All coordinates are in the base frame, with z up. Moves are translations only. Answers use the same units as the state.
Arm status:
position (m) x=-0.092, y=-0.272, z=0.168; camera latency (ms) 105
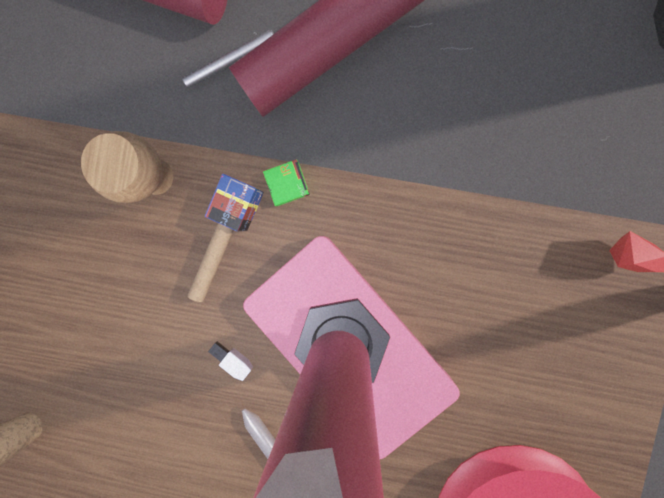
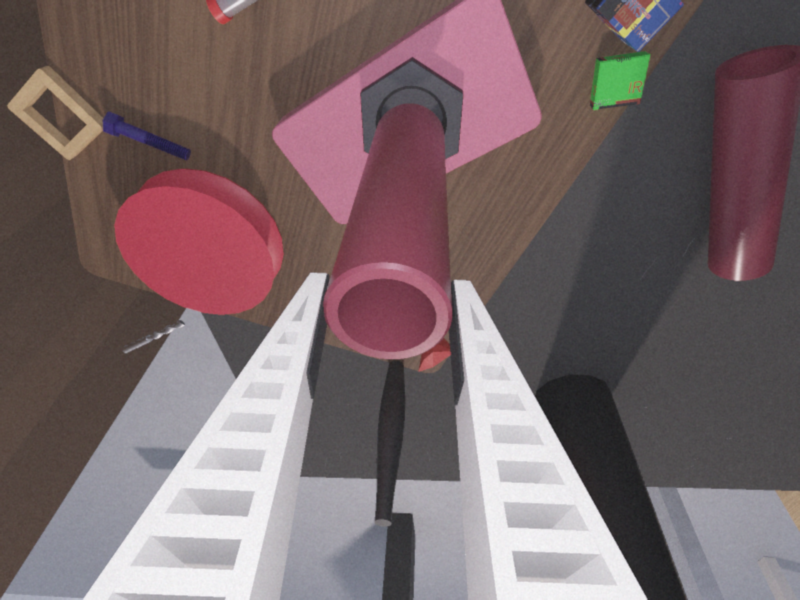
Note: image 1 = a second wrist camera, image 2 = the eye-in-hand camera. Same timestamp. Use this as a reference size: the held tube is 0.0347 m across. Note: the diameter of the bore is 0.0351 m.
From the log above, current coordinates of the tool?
x=-0.092, y=-0.272, z=0.168
